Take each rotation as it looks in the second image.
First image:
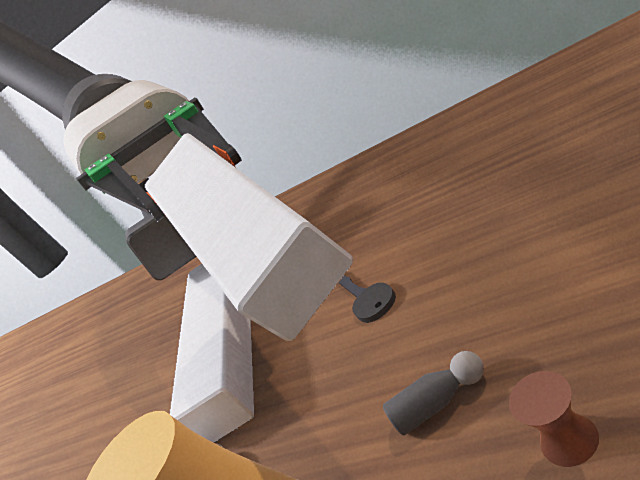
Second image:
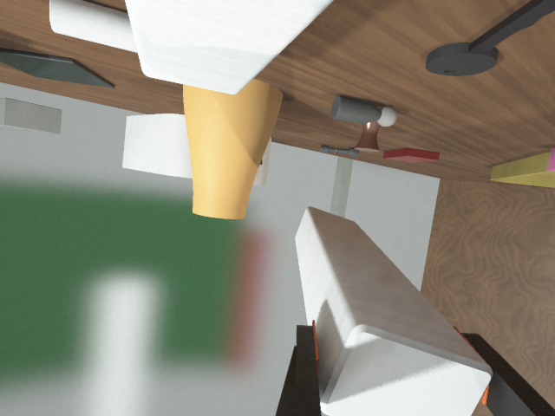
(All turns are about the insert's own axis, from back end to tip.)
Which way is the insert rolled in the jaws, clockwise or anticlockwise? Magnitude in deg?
Clockwise, 19°

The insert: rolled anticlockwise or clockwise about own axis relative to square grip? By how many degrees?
Clockwise, 19°
